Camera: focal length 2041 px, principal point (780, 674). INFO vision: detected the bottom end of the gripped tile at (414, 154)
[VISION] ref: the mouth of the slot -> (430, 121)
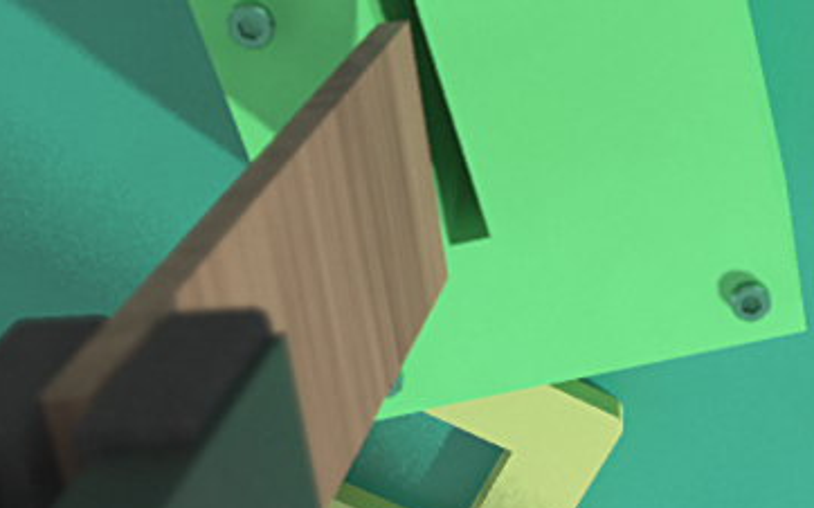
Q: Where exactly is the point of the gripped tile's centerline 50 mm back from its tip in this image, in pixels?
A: (301, 322)
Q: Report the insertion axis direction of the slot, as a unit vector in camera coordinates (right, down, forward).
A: [-0.06, -0.62, 0.78]
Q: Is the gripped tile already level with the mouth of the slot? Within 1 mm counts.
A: no
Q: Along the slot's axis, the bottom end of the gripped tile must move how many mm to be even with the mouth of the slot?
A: 6 mm
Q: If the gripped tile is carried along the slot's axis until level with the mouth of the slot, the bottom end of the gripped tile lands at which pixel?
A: (418, 132)
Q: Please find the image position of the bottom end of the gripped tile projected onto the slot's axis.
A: (426, 142)
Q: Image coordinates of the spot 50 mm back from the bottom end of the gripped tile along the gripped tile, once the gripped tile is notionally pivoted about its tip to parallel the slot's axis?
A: (366, 393)
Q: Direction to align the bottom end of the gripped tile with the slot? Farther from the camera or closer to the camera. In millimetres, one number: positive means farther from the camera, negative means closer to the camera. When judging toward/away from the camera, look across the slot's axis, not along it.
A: -2
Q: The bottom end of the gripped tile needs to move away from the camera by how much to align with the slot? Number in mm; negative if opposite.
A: -2
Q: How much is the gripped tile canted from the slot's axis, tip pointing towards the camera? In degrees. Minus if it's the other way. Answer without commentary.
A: -5.9
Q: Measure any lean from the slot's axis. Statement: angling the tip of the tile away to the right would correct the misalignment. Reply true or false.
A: false
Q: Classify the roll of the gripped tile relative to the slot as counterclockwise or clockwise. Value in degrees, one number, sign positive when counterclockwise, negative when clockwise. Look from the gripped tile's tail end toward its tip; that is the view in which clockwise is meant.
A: -7.5
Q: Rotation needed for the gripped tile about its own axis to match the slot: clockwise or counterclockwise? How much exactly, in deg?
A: counterclockwise, 7.5 degrees
